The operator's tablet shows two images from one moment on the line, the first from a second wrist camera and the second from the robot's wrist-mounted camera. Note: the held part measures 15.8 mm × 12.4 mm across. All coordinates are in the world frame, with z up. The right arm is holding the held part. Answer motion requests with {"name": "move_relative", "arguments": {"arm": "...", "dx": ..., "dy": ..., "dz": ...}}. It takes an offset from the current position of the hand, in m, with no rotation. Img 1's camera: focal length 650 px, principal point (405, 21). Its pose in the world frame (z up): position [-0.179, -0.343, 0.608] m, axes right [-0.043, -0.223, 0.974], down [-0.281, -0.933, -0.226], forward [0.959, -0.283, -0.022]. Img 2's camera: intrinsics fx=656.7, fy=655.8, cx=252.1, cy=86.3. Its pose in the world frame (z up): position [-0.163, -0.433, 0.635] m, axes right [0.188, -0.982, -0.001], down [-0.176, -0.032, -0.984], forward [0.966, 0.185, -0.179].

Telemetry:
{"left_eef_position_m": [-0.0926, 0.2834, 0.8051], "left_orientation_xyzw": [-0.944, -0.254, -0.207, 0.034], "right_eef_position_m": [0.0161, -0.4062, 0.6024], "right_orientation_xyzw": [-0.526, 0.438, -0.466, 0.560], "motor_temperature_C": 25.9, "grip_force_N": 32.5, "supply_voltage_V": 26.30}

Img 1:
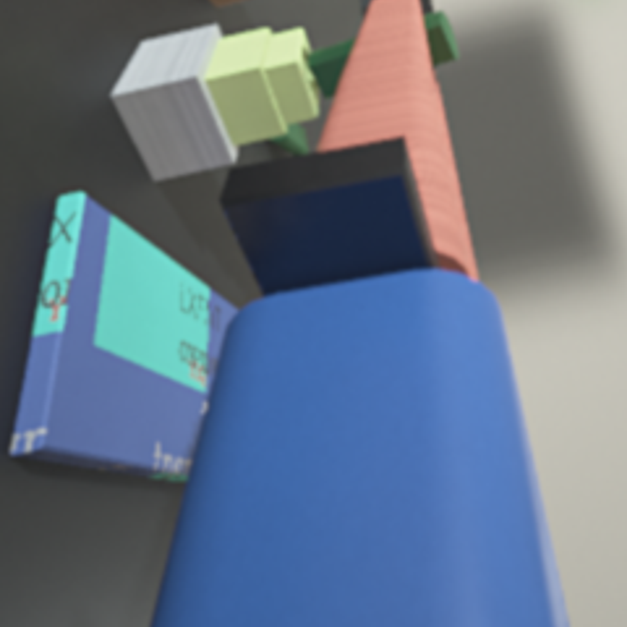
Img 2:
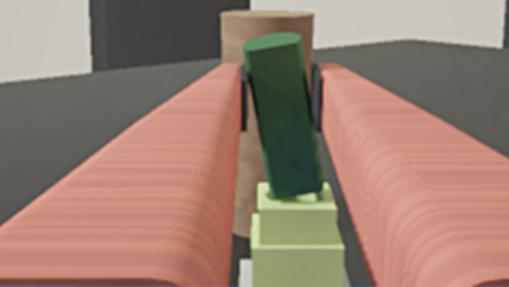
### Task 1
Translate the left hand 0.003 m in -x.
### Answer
{"name": "move_relative", "arguments": {"arm": "left", "dx": -0.0030, "dy": 0.0000, "dz": 0.0000}}
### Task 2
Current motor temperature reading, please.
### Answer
25.9 C
